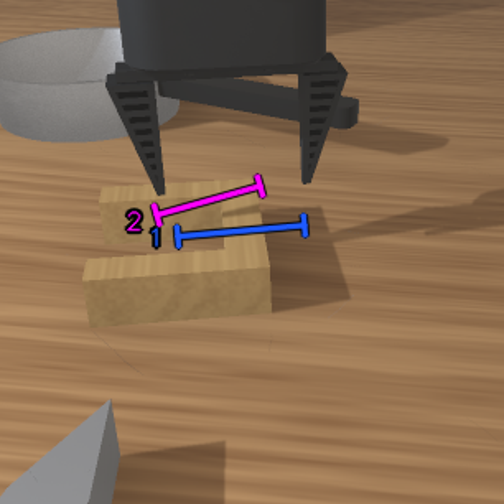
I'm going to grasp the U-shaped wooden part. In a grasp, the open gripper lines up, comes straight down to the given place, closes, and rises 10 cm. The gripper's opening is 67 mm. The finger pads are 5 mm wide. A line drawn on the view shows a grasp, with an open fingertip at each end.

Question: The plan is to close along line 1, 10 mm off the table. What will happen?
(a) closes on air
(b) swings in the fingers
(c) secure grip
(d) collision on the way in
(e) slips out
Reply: c
